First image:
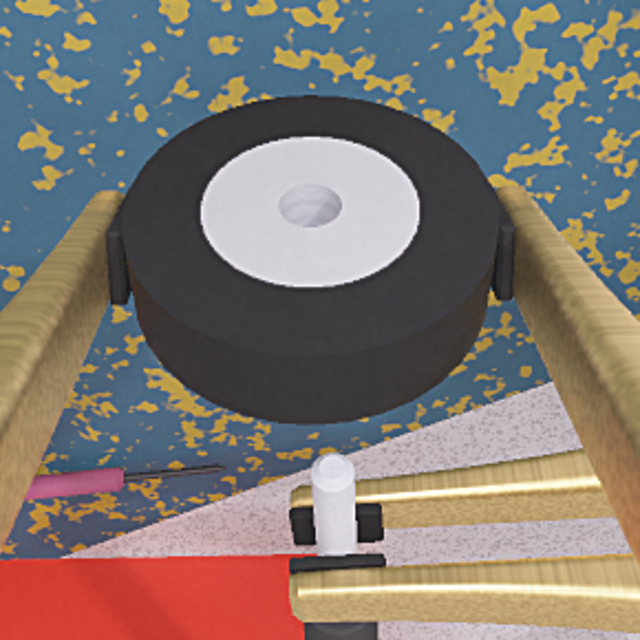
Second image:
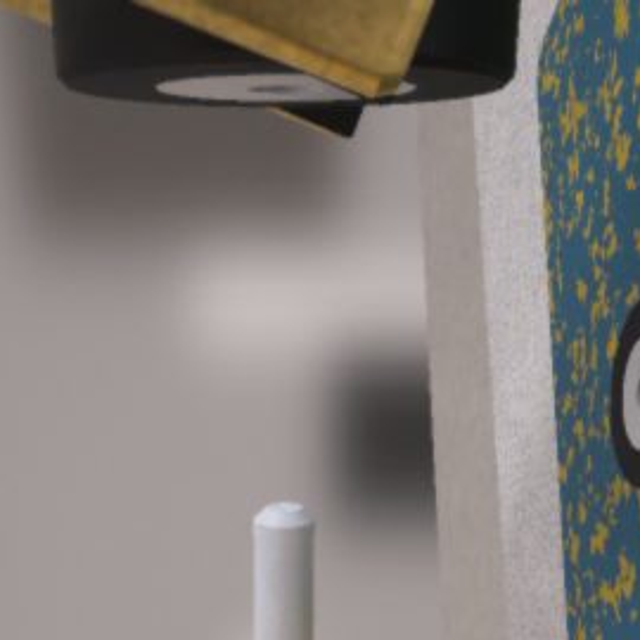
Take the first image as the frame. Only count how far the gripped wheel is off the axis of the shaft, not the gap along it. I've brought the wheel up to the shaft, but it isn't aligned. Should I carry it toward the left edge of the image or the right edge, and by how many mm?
The right edge, 1 mm

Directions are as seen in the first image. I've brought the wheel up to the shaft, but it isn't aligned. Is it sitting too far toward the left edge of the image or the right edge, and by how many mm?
The left edge, 1 mm

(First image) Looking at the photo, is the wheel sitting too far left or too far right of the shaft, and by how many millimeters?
Too far left, 1 mm

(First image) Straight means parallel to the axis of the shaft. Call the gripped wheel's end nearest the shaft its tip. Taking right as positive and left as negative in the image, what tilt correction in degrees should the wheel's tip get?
2°
